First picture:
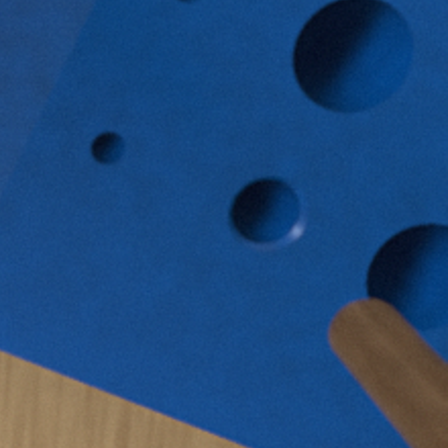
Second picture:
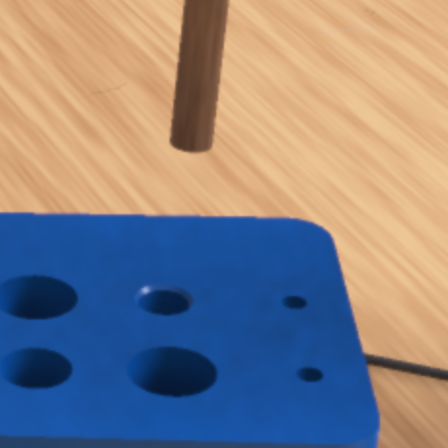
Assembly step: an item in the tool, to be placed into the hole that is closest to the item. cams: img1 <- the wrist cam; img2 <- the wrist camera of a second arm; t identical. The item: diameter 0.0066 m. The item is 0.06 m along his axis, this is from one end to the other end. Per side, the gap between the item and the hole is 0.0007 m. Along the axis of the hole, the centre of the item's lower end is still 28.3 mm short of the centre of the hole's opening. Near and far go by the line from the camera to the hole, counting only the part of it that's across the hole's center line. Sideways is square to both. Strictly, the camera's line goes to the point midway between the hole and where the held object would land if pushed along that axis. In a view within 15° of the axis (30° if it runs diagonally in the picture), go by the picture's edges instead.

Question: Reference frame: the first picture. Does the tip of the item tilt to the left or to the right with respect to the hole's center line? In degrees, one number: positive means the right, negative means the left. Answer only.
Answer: 2
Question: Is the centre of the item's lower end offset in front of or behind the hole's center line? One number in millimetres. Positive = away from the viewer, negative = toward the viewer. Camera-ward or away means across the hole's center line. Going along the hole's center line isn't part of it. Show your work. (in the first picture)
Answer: The first picture: tip at (365, 332), hole at (268, 213)
The second picture: tip at (191, 143), hole at (164, 299)
Let g be the gap along the axis, d the offset away from the first picture's camera, and s the offset to the right in the first picture
s ≈ -1.4 mm
In the first picture it looks 12.9 mm out along the axis: 0.53 g + 0.85 d + 0.01 s = 12.9
In the second picture it looks 24.5 mm out along the axis: 0.85 g + 0.15 d - 0.5 s = 24.5
Solving: g = 28.4 mm, d = -2.5 mm
Answer: -2.5
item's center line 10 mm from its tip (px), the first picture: (419, 393)
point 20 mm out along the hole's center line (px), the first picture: (350, 295)
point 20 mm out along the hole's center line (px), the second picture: (170, 191)
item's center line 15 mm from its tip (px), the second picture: (200, 54)
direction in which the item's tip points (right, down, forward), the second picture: [-0.02, 0.88, 0.47]
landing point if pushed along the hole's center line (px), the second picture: (180, 298)
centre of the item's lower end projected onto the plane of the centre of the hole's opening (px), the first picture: (245, 208)
